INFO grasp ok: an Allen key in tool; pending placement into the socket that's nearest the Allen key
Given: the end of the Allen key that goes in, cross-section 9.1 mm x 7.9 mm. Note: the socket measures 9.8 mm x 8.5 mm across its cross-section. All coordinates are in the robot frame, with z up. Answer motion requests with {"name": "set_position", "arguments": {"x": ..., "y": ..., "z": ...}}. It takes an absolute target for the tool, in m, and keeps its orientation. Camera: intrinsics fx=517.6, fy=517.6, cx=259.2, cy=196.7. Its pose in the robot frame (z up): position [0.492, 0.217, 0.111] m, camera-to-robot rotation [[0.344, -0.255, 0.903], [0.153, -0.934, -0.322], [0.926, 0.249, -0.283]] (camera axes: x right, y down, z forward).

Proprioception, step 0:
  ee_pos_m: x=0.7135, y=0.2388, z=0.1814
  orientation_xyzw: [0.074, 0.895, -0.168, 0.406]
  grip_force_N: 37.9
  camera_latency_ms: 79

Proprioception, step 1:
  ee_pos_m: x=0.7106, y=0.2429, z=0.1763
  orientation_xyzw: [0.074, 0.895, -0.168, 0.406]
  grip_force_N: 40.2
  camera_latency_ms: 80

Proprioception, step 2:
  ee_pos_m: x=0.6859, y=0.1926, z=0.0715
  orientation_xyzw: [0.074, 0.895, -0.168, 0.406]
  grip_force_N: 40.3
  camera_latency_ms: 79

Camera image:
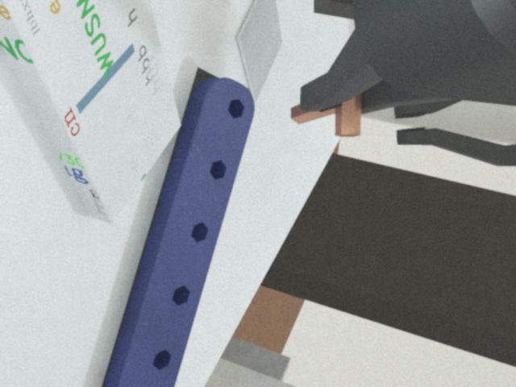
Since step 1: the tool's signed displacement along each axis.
x=-0.0247, y=-0.0503, z=-0.1048
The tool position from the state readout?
x=0.6859, y=0.1926, z=0.0715
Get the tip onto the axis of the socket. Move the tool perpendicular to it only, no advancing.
{"name": "set_position", "arguments": {"x": 0.6815, "y": 0.1947, "z": 0.0683}}
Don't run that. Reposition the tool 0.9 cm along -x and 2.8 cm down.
{"name": "set_position", "arguments": {"x": 0.6769, "y": 0.1926, "z": 0.0435}}
